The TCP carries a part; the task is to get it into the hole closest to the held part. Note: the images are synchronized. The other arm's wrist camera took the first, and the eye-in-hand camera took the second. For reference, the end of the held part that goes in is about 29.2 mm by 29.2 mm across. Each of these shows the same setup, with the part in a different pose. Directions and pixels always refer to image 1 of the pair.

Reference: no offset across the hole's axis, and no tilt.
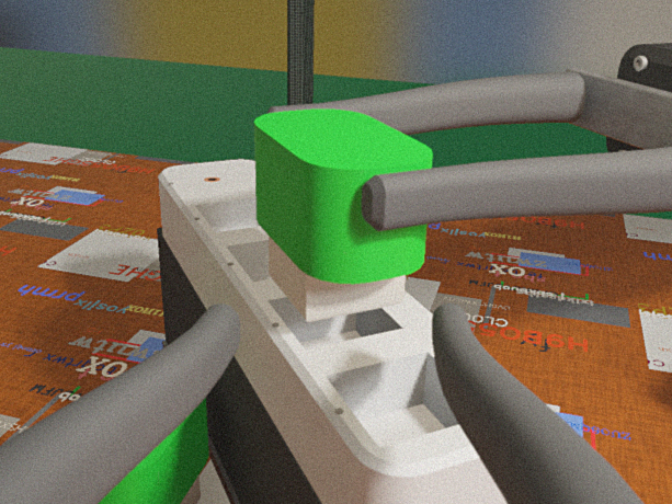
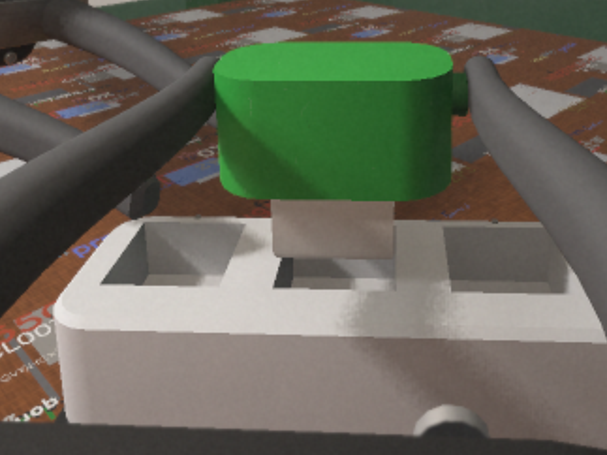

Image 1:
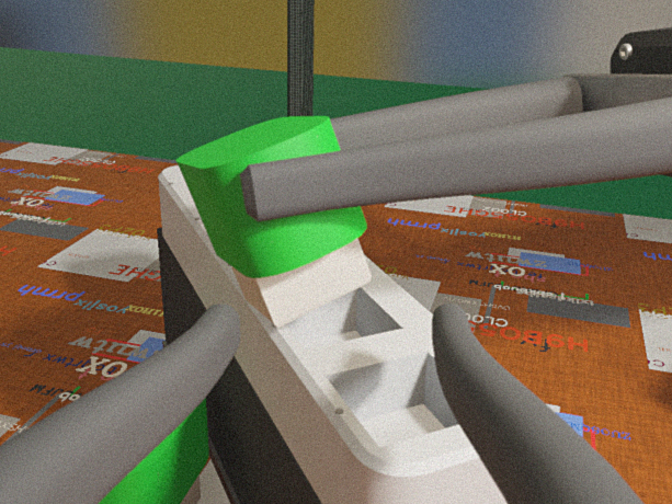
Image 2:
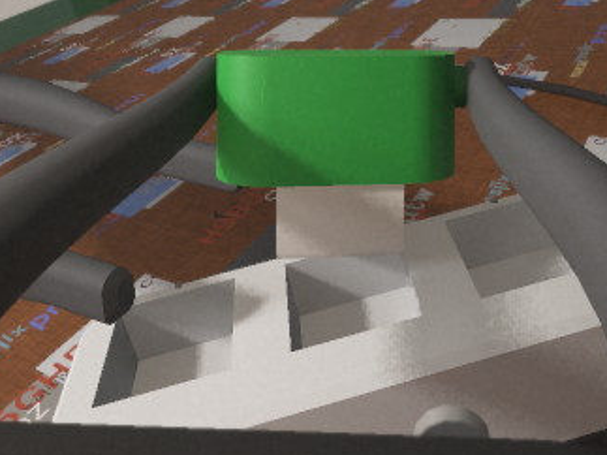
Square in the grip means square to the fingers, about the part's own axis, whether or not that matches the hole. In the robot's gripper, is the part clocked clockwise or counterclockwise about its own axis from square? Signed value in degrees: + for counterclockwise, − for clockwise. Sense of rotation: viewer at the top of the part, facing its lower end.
+10
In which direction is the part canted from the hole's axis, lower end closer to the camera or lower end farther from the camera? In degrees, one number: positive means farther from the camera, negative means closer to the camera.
-6
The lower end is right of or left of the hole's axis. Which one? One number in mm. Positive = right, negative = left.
-8
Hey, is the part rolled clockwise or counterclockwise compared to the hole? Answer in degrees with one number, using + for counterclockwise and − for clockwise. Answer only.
0
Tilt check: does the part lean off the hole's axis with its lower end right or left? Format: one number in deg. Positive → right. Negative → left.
+21
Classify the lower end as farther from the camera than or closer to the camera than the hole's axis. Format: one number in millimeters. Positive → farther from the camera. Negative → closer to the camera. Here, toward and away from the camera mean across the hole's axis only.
-4
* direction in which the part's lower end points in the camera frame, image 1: [0.33, 0.90, 0.29]

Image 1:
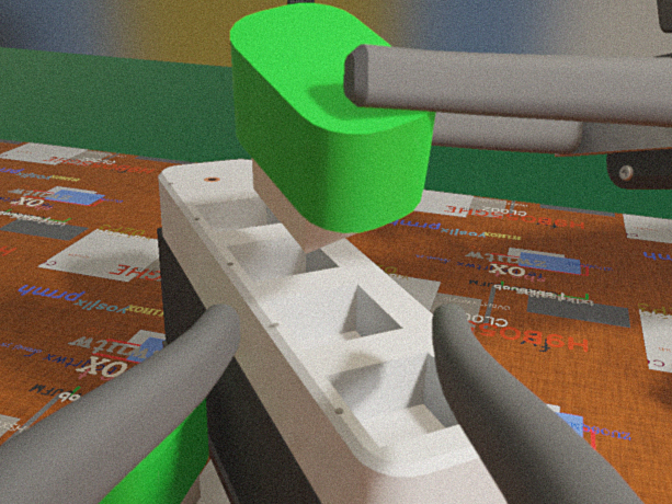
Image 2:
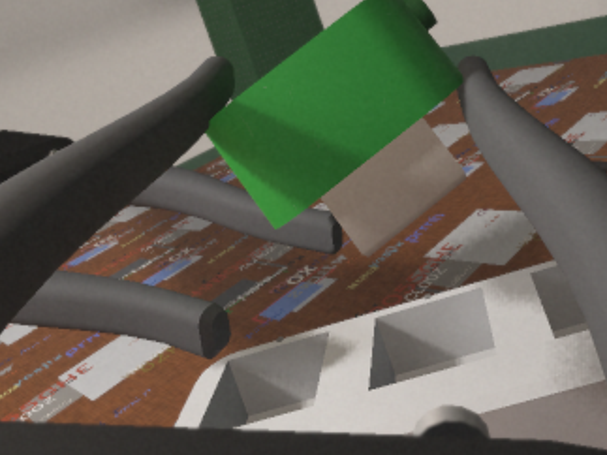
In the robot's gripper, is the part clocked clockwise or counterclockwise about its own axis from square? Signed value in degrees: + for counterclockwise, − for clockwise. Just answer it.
+3
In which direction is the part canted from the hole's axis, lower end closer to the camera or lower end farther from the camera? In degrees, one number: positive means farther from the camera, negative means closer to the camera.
+21
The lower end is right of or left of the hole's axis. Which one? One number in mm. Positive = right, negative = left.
-3
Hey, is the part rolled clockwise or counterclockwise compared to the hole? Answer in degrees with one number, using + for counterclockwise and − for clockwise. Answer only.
+8
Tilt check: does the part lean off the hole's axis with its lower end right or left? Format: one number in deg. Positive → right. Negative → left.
-1
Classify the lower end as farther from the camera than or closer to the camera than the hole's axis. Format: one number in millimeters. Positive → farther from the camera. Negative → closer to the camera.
+6
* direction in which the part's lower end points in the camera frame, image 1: [-0.05, 0.71, 0.70]

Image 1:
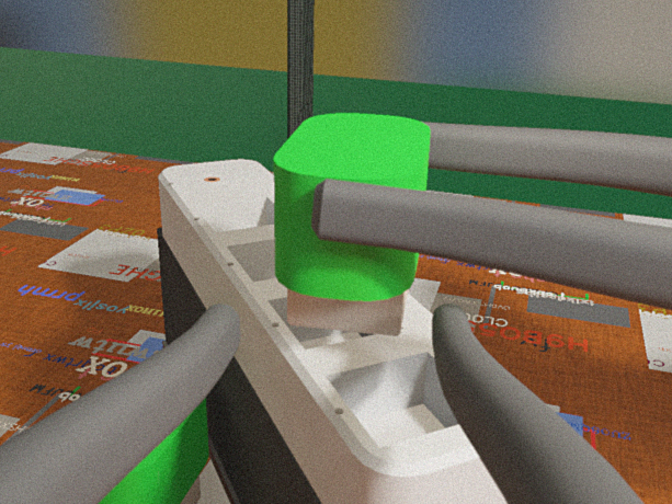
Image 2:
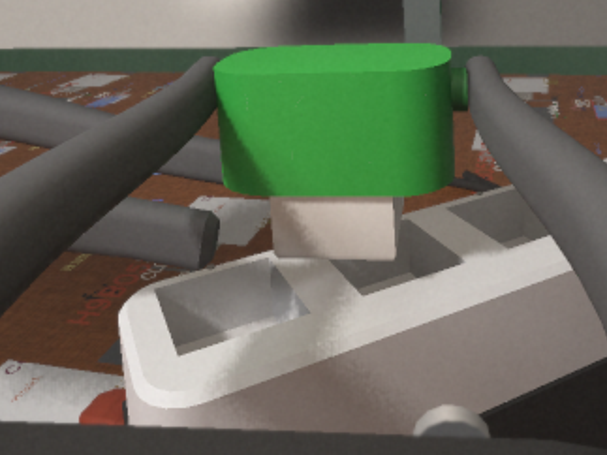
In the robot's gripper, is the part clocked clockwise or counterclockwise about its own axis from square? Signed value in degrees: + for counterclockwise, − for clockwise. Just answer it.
-5
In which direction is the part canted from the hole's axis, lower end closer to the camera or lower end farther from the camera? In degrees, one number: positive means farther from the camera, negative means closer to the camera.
0
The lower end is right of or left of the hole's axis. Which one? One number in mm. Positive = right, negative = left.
+5
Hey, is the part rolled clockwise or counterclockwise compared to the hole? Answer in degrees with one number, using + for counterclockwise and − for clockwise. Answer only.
-34
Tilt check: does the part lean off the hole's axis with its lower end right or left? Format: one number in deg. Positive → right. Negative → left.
0
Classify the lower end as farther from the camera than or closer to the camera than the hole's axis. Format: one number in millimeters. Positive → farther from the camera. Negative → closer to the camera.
-11
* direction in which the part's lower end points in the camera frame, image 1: [-0.03, 0.91, 0.40]
